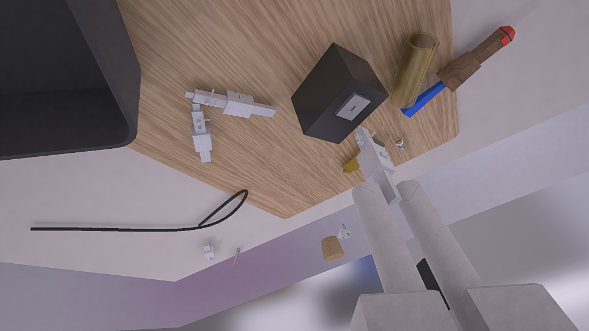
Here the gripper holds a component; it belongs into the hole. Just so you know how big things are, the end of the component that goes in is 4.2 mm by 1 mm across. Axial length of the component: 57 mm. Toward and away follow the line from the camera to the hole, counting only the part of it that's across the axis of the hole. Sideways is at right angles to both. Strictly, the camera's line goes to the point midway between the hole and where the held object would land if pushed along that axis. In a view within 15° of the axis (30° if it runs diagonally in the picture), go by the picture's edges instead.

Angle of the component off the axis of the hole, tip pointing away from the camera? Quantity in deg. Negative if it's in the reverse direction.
20
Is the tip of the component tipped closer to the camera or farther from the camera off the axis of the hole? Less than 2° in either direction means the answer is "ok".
farther
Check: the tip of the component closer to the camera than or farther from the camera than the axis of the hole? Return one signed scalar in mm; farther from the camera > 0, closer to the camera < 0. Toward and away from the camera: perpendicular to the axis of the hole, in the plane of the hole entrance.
1.2
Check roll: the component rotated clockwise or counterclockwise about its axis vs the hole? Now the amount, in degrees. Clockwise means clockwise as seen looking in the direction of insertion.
Hard to tell from this view: probably between 7° clockwise and 45° counterclockwise. A closer look or another angle would help.
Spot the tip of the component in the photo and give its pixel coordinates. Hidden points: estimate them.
[359, 128]
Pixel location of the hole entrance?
[353, 108]
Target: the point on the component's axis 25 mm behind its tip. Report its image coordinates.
[371, 155]
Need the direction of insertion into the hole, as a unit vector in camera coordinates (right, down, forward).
[-0.25, -0.80, 0.54]
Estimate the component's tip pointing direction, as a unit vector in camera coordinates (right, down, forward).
[-0.07, -0.63, 0.78]
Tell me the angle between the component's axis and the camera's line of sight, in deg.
35
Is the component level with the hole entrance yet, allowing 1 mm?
no
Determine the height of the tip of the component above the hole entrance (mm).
13.5
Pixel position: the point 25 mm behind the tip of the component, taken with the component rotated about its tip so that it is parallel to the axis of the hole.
[377, 164]
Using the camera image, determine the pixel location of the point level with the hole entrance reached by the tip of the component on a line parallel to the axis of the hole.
[350, 111]
